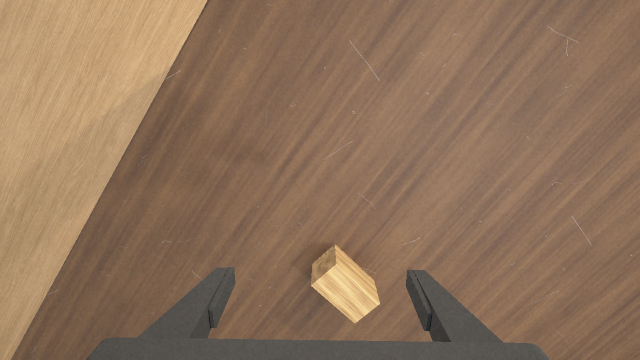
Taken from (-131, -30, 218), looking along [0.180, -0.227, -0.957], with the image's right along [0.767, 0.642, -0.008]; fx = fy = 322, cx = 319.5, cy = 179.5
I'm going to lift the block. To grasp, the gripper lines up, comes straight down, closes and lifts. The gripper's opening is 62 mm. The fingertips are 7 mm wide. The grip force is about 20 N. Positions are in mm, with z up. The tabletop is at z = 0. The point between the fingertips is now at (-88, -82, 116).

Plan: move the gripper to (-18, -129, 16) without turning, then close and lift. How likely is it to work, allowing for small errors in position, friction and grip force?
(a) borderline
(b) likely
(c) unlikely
a
